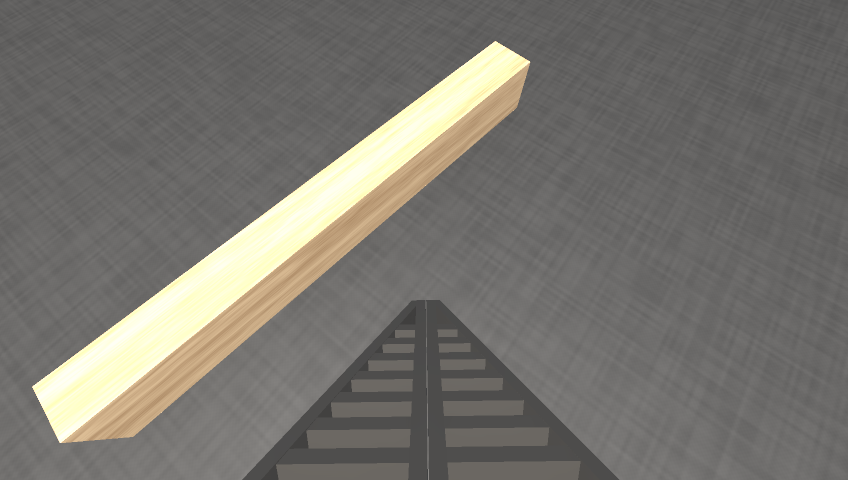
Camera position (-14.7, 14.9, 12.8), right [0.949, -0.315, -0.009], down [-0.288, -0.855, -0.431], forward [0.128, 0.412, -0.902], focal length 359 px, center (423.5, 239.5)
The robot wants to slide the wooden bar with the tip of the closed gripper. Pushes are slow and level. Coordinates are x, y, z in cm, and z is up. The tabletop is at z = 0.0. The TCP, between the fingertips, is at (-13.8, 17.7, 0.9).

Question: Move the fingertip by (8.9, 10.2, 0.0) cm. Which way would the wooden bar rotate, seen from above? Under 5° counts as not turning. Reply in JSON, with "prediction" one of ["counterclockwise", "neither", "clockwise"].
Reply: {"prediction": "neither"}

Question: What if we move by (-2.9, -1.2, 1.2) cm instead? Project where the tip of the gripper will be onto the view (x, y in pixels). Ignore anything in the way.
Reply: (342, 376)
